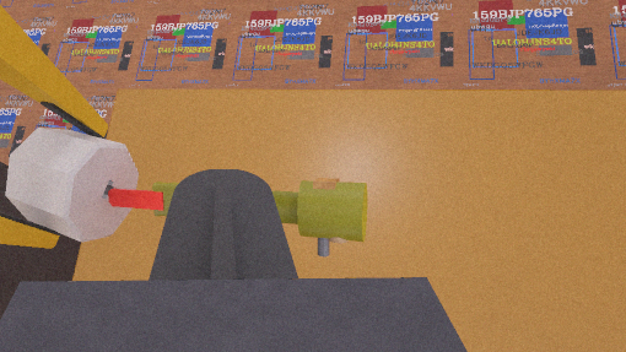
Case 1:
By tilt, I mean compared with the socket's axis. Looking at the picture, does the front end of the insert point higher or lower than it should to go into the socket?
lower

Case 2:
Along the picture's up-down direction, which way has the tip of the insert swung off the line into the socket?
Downward

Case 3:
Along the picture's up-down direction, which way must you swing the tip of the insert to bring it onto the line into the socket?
Upward

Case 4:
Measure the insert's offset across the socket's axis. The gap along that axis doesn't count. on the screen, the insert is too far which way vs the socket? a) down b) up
a

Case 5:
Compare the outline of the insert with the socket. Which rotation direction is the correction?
Clockwise

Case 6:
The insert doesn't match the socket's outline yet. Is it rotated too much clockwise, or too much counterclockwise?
It's rotated too much counterclockwise.
